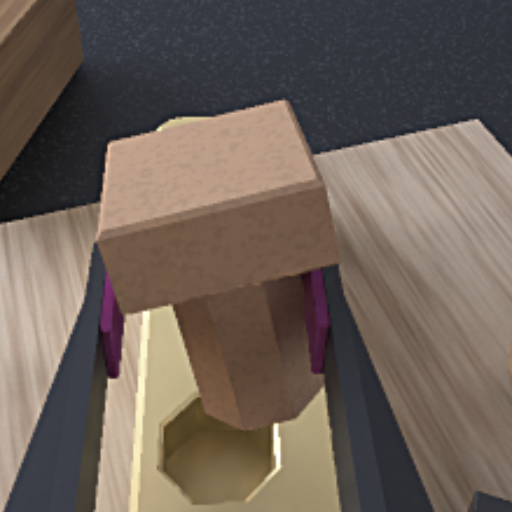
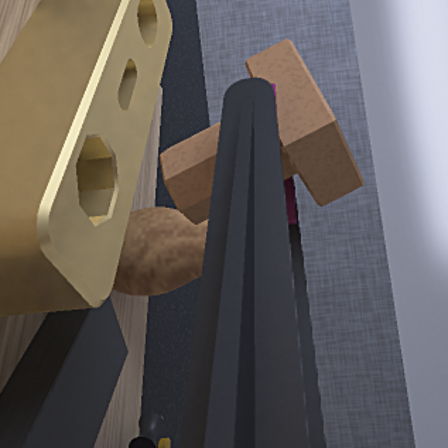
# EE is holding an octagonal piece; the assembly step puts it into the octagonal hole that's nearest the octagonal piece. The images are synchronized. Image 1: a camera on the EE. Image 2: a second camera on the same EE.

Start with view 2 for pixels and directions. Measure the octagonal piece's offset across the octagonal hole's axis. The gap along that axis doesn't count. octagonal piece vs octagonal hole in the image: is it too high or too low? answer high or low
low

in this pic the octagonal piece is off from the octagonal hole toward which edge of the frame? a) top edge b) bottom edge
b

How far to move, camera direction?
7.2 mm toward the camera.

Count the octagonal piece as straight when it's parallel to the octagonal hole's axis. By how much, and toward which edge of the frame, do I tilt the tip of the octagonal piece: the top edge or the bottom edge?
20° toward the top edge
